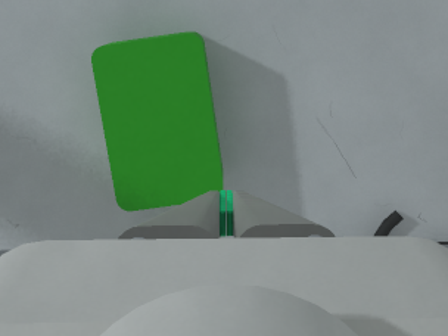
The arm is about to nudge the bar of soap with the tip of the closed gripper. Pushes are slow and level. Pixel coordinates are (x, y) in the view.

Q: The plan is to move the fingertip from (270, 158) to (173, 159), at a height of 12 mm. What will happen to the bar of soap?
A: It slides, and turns clockwise by about 30° (seen from above).
